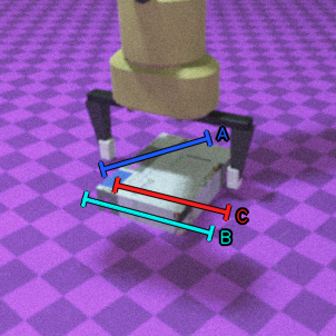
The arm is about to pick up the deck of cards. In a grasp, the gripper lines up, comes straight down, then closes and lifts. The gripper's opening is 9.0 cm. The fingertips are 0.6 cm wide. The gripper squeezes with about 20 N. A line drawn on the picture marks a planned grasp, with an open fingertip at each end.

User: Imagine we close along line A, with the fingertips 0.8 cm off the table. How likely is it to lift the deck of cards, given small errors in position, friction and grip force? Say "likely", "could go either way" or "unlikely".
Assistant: unlikely
